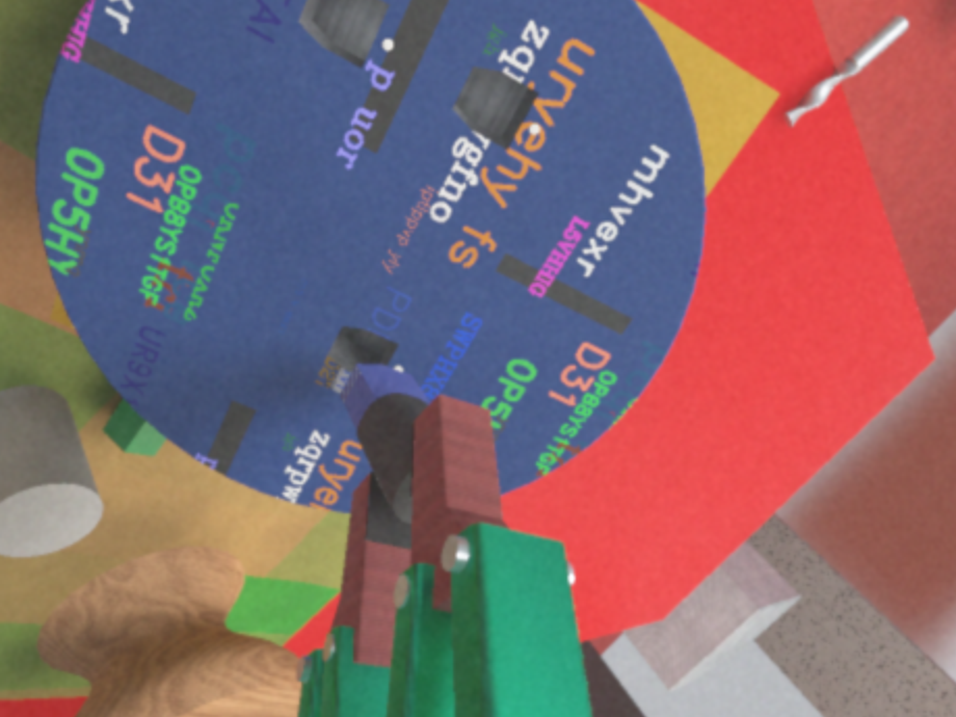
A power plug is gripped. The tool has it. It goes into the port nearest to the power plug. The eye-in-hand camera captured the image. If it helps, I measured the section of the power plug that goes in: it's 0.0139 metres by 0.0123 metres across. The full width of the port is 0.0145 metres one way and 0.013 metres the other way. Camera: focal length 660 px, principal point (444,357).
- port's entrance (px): (361,352)
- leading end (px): (373,387)
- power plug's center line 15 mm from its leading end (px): (393,421)
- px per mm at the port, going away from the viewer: 3.5
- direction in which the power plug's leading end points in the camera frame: [-0.37, -0.45, 0.82]
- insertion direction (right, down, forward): [-0.01, -0.47, 0.88]
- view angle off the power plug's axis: 34 degrees
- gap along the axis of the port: 13.0 mm
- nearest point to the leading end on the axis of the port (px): (356,378)
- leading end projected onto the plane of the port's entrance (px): (378,361)
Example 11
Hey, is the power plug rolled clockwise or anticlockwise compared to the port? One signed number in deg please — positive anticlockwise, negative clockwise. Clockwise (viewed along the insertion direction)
-3
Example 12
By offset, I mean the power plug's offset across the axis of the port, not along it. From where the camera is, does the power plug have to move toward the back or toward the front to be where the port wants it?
front
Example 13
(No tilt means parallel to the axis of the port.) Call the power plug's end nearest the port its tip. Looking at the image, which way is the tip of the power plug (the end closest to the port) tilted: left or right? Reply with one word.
left
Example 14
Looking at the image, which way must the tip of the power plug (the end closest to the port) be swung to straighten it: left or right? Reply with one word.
right
